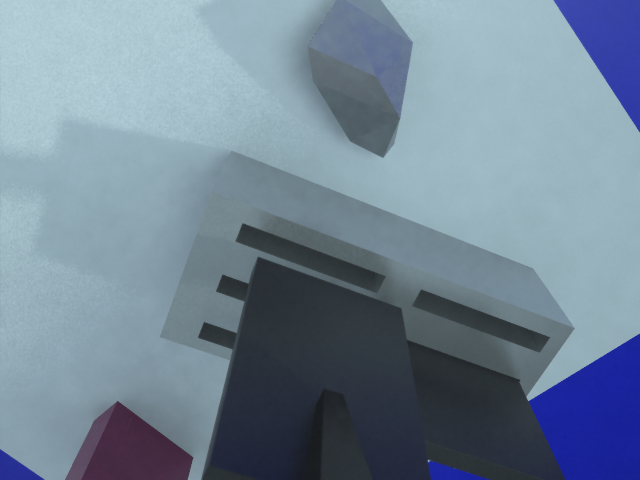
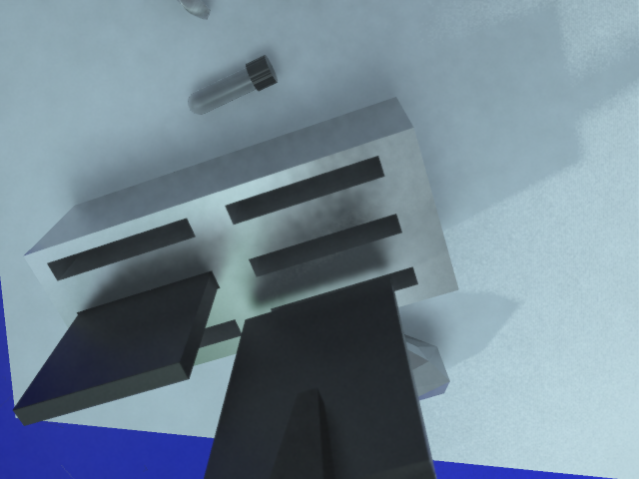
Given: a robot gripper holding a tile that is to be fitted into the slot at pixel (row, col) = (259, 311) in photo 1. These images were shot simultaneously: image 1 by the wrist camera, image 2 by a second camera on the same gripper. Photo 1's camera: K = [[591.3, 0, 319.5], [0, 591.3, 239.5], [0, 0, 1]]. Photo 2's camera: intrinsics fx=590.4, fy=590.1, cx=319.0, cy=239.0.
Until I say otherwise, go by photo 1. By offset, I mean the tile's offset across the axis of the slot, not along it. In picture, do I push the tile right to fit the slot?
No

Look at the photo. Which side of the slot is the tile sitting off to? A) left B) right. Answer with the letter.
B

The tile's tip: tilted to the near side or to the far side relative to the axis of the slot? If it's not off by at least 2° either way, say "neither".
near side

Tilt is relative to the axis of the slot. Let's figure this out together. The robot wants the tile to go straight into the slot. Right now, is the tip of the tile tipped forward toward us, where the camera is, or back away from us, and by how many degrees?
Forward toward us, 3 degrees.

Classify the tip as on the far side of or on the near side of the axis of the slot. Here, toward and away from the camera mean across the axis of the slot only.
far side

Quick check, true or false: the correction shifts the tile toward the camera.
True

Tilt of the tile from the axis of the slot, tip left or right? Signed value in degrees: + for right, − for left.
1

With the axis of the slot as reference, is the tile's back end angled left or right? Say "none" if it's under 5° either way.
none

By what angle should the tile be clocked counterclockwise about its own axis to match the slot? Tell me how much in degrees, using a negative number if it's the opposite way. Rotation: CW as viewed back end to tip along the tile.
0
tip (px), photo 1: [327, 289]
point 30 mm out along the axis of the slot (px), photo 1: [310, 301]
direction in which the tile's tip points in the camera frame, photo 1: [0.02, -0.47, 0.88]
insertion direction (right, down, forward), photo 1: [0.00, -0.42, 0.91]
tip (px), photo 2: [319, 305]
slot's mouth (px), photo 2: [343, 296]
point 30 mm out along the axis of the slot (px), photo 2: [346, 342]
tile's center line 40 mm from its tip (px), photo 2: [317, 369]
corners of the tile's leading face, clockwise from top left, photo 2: [245, 319], [389, 275], [394, 291], [251, 334]
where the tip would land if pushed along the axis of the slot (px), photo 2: [319, 292]
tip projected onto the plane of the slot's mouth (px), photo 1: [327, 277]
